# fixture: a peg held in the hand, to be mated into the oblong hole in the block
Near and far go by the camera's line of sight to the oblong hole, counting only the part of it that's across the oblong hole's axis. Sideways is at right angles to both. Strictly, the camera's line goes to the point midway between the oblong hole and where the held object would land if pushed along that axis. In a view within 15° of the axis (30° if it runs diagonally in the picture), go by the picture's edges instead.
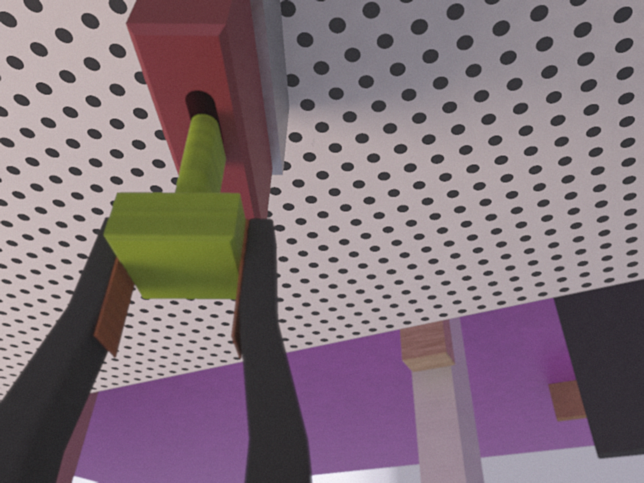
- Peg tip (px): [209, 141]
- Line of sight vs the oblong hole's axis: 42°
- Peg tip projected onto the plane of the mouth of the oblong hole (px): [209, 138]
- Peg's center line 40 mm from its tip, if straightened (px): [182, 261]
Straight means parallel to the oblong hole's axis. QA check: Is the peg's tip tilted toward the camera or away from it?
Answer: The tip is tilted 2° toward the camera.
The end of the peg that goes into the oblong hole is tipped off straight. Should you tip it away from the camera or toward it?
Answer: away
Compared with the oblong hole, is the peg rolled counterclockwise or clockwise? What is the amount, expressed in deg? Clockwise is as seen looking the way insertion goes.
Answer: Clockwise, 1°
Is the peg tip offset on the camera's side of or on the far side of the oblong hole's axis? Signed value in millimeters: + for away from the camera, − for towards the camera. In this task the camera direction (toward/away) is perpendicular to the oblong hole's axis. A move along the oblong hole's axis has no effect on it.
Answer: 5.5
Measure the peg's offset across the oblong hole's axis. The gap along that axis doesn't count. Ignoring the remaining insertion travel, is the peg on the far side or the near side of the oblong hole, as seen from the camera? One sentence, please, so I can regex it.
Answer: It is on the far side.
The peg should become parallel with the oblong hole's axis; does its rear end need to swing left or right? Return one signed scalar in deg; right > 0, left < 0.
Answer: -1
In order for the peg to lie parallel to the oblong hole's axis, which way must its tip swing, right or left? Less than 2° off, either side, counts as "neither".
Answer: neither
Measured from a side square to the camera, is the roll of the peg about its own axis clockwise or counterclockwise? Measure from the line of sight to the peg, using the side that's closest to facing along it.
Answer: Counterclockwise
